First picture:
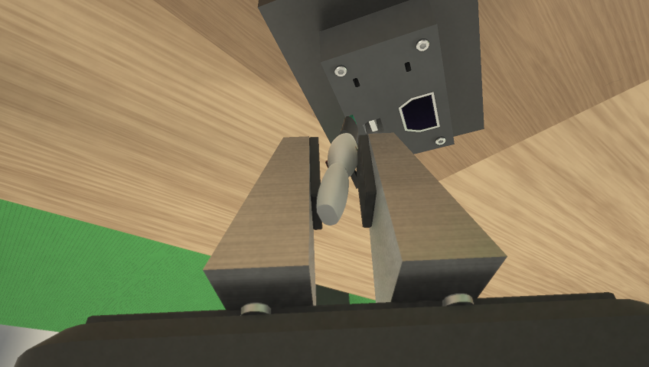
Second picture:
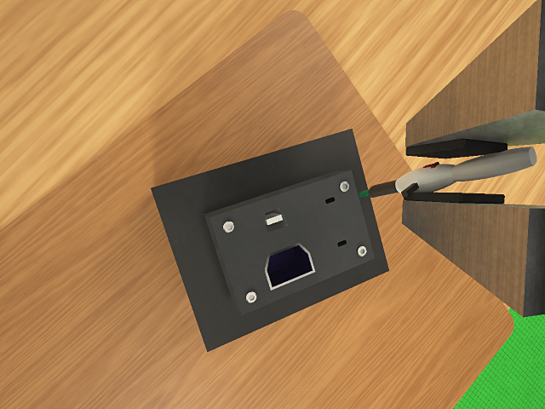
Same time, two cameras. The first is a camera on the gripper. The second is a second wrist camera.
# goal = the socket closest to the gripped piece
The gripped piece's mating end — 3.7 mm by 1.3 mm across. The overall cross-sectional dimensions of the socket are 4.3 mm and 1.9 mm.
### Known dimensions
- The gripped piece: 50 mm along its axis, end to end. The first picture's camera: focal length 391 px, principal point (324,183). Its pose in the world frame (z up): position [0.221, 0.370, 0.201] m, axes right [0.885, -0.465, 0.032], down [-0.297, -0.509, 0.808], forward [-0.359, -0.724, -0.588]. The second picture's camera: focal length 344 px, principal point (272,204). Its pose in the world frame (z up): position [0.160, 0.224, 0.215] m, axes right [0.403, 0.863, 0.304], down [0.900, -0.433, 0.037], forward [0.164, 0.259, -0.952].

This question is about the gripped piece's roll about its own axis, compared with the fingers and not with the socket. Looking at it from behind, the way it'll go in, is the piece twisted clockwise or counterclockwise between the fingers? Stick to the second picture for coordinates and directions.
counterclockwise
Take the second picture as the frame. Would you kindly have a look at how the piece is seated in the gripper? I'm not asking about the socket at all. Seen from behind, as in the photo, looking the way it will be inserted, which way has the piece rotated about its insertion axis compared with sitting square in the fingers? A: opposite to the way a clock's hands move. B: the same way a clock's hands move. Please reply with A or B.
A
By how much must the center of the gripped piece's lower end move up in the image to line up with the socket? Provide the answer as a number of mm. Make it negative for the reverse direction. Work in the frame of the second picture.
-2.8
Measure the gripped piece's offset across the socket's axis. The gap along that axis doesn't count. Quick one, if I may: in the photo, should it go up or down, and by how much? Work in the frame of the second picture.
Down, 2.8 mm
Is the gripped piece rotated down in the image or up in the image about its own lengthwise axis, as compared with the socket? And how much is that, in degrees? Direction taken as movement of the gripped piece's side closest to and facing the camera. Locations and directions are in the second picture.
Unclear from this view: probably between 5° up and 24° down. I'd look again from closer, or from another side.
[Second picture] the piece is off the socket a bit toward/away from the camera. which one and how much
away, 1.7 mm
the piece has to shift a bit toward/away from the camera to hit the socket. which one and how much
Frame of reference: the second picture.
toward, 1.7 mm
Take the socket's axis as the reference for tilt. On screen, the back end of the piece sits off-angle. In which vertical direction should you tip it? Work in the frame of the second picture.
Down
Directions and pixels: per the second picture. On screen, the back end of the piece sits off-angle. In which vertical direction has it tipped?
Up
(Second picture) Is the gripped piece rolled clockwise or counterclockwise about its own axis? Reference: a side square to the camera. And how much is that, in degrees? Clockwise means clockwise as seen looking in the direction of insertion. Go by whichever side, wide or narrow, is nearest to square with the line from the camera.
Hard to tell from this view: somewhere between 4° clockwise and 24° counterclockwise. I'd look again from closer, or from another side.
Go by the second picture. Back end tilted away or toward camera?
away
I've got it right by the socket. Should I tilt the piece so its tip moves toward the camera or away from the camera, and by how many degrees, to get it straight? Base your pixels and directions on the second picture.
Tip away from the camera, 20°
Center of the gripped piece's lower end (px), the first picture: (353,119)
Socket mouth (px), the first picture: (356,82)
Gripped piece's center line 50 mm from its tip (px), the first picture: (327,214)
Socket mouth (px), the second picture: (330,200)
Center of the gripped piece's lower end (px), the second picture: (361,193)
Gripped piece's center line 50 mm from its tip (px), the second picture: (531,156)
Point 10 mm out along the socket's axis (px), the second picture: (342,201)
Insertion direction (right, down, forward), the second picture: [-0.30, -0.04, 0.95]
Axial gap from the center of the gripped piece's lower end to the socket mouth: 20.4 mm
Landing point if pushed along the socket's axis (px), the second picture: (334,193)
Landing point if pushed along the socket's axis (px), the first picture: (348,79)
